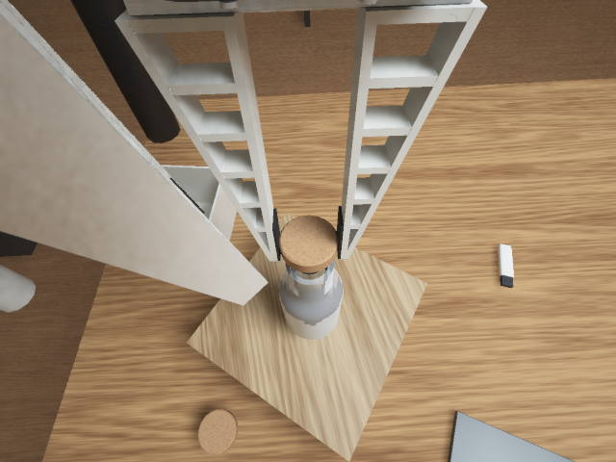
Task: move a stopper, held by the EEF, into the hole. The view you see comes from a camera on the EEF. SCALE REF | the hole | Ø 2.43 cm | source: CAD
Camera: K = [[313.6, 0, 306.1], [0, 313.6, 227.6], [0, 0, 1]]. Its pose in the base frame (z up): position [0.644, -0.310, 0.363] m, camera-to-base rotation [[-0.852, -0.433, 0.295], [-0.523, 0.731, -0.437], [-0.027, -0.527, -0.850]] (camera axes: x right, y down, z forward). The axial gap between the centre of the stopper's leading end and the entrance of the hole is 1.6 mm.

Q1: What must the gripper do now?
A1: It's lined up and straight, so push it straight in.
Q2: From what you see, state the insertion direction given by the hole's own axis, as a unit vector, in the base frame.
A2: [0.00, 0.00, -1.00]
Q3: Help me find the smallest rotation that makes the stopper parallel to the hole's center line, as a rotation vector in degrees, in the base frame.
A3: [-1, 0, 0]
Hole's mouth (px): (309, 261)
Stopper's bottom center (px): (309, 260)
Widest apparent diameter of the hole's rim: 38 px
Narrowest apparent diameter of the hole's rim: 34 px
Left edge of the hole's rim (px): (290, 262)
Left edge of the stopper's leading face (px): (294, 261)
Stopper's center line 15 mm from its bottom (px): (308, 249)
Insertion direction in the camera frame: [0.03, 0.53, 0.85]
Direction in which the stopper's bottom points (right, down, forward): [0.03, 0.54, 0.84]
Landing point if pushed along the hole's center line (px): (309, 261)
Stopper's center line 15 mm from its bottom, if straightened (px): (308, 249)
